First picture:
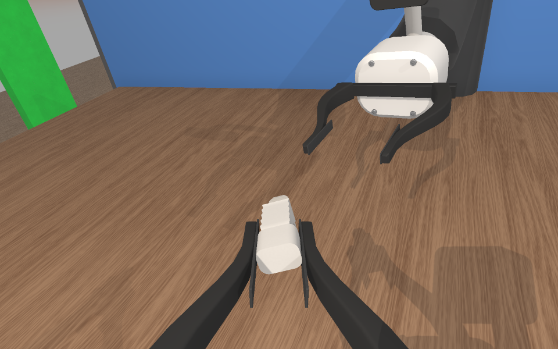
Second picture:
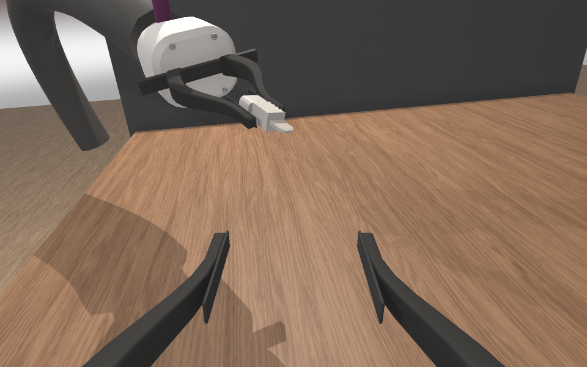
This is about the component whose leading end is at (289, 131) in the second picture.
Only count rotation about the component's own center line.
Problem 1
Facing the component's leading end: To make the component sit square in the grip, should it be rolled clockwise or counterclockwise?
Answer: Counterclockwise
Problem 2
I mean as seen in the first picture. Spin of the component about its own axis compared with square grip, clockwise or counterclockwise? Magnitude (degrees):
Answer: Counterclockwise, 16 degrees
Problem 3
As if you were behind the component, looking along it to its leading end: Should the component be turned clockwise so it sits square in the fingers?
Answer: Yes
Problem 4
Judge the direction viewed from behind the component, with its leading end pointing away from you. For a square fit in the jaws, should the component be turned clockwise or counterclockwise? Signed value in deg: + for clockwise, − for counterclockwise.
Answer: 16
